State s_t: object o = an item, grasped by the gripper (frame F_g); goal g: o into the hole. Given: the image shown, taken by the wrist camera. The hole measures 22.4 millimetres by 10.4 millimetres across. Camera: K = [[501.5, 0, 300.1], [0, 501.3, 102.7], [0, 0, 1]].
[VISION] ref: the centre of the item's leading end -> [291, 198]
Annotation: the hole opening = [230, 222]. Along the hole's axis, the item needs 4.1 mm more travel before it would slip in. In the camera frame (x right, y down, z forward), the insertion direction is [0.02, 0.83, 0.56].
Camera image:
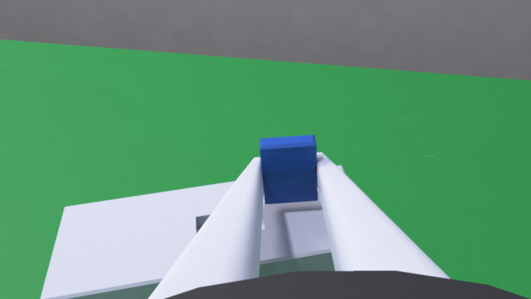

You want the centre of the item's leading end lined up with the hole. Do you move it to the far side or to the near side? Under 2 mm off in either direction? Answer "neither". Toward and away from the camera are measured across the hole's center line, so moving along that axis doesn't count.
Near side

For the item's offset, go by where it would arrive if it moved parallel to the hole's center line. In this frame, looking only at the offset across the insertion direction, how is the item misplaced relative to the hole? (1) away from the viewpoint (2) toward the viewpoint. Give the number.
1

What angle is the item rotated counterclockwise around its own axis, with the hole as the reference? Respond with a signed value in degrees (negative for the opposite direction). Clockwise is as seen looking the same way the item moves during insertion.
-7

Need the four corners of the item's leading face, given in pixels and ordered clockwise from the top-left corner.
[267, 196], [313, 193], [314, 200], [268, 204]

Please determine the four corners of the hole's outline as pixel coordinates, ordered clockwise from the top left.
[195, 216], [261, 206], [265, 229], [196, 240]

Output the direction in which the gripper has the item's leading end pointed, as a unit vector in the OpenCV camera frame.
[0.03, 0.85, 0.52]

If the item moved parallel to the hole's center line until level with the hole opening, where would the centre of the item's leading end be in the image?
[291, 207]

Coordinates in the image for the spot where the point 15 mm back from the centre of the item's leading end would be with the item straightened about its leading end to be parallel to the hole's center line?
[289, 165]
